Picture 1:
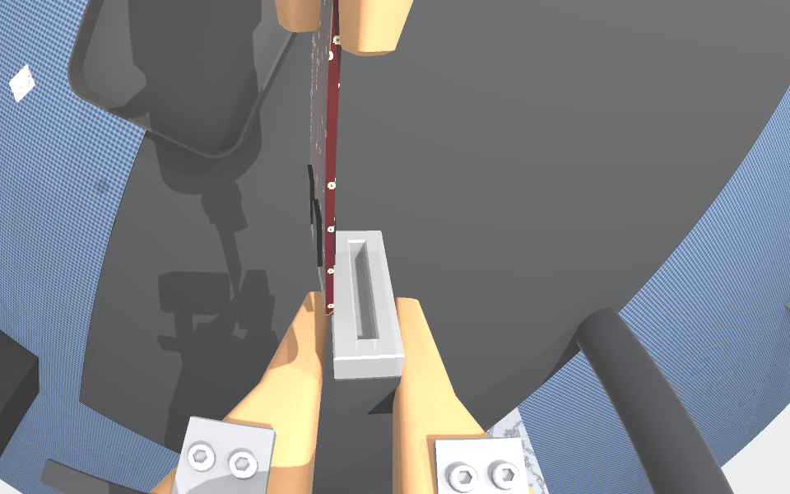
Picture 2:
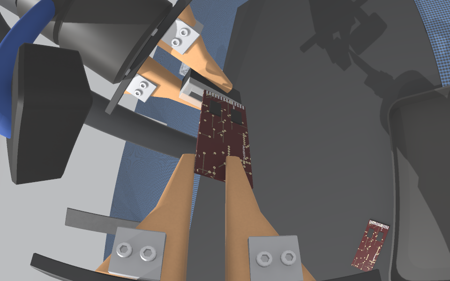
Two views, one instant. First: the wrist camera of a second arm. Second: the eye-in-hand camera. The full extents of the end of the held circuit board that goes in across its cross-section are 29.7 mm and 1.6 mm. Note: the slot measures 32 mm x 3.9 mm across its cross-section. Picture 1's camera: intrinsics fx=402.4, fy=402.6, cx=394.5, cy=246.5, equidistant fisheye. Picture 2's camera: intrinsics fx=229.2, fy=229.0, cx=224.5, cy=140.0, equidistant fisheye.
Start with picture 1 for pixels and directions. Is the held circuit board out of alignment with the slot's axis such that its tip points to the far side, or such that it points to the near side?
far side
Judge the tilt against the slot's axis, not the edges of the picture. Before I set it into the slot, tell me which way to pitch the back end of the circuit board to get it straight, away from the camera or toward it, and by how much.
Away from the camera by 2°
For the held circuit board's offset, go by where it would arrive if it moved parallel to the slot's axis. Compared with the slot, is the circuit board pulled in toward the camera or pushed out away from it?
Pushed out
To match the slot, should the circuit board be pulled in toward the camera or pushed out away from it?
Pulled in
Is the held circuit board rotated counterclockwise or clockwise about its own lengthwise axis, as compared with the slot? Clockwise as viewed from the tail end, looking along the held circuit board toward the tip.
counterclockwise
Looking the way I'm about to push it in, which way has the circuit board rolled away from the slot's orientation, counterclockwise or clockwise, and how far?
Counterclockwise, 7°.
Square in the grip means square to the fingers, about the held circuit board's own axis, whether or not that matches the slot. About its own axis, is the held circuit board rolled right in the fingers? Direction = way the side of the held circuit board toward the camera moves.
no
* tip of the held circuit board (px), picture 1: [320, 267]
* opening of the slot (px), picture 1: [361, 283]
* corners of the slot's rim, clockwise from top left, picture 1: [349, 241], [364, 241], [376, 337], [357, 337]
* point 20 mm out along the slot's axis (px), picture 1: [365, 209]
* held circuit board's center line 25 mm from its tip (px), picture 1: [320, 173]
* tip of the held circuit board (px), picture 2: [224, 98]
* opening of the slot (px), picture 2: [211, 104]
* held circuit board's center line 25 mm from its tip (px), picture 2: [224, 124]
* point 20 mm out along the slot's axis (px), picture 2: [211, 124]
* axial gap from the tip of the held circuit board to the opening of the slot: 1.2 mm
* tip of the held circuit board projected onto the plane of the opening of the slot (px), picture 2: [224, 97]
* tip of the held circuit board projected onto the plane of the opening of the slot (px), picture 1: [321, 271]
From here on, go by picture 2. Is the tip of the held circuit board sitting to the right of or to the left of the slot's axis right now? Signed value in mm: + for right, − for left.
8.9
